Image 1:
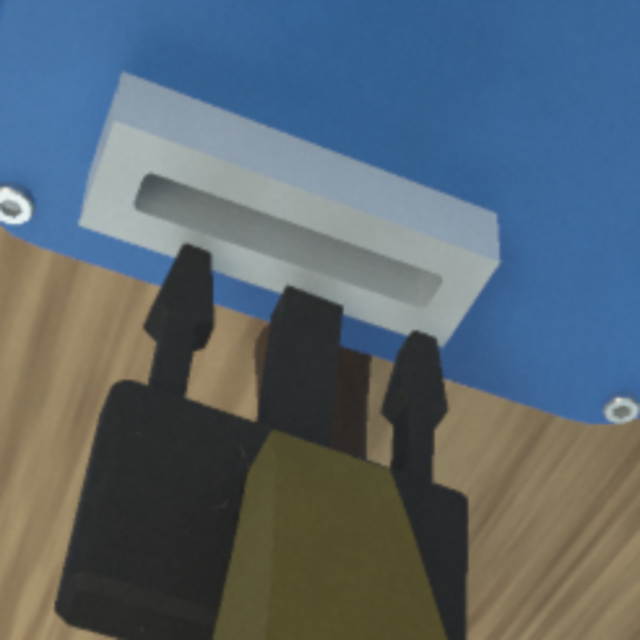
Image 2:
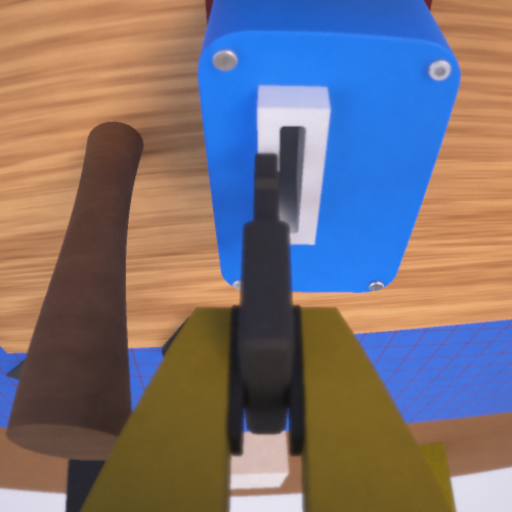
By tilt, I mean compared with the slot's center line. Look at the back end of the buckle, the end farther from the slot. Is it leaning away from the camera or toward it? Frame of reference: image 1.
Toward it
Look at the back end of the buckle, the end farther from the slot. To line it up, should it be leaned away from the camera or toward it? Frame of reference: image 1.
Away
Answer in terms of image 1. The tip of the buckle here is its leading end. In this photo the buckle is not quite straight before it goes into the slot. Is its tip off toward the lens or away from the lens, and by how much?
Away from the lens, 2°
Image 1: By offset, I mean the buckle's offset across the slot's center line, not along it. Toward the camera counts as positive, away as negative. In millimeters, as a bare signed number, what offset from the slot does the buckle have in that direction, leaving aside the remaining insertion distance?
-5.8
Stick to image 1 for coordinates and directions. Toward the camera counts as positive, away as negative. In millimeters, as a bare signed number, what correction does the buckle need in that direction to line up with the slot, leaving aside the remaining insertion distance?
5.8
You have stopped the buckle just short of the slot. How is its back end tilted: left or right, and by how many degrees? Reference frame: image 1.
Left, 3°
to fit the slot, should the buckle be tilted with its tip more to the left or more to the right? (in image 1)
left
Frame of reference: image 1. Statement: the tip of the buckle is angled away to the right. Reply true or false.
true
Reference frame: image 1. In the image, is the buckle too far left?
No
